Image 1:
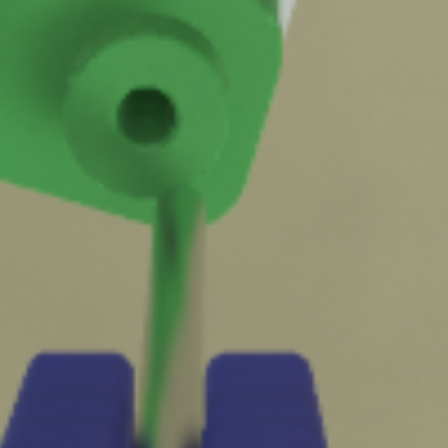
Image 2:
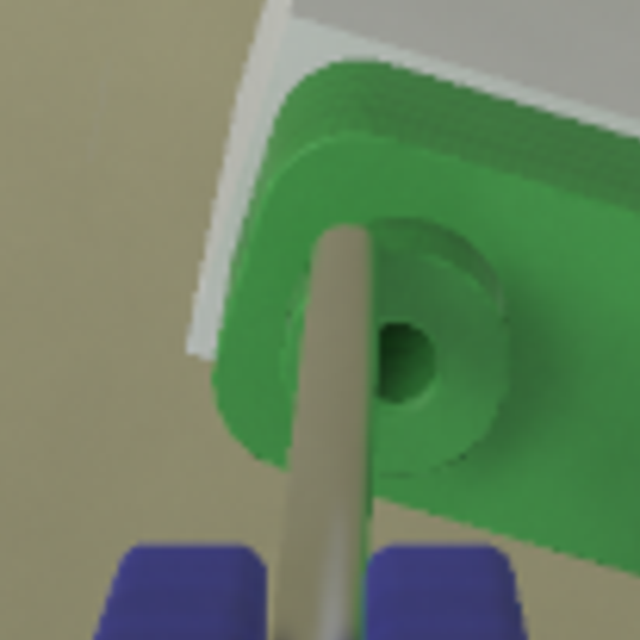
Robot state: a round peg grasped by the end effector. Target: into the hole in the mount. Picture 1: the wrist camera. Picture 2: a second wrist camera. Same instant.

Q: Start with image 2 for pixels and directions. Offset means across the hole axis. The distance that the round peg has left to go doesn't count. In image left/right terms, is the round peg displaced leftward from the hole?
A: Yes
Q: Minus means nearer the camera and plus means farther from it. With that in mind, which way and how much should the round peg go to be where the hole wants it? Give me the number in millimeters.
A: +10.4 mm
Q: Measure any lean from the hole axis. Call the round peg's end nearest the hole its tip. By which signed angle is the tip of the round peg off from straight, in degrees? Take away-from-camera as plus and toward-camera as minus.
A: -3.9°
